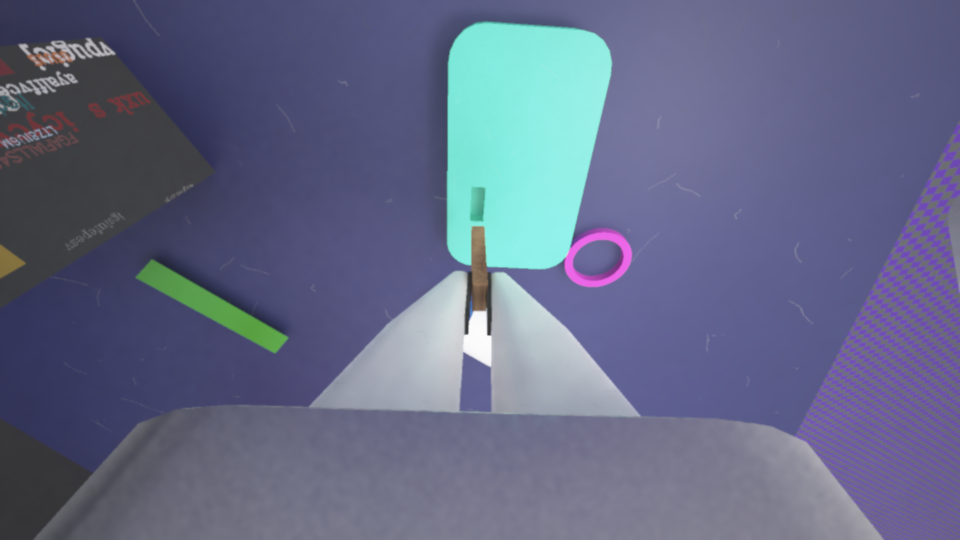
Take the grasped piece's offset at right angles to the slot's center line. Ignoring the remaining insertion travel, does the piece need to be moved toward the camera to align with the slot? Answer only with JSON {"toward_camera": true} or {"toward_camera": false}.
{"toward_camera": true}
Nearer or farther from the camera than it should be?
farther
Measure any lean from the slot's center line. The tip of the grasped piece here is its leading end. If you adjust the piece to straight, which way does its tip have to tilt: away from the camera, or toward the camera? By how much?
Away from the camera, 11.6 degrees
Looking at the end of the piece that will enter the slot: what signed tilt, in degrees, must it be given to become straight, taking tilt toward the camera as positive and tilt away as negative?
-11.6°
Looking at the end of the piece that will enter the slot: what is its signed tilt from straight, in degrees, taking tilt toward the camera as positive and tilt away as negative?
11.6°
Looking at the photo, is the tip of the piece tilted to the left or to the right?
To the left.
